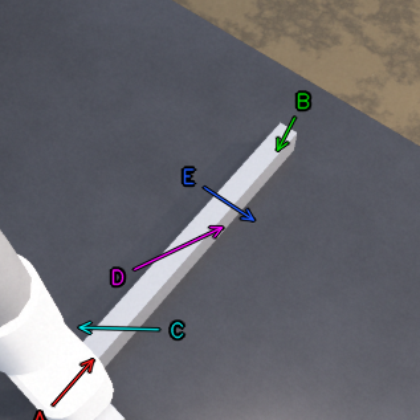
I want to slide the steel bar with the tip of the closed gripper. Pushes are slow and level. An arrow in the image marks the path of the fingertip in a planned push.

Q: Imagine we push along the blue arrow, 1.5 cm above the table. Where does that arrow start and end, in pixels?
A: From (204, 187) to (253, 219)

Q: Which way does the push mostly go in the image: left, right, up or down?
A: right

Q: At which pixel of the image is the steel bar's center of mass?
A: (196, 239)

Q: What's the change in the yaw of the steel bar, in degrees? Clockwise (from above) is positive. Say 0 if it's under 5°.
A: 18
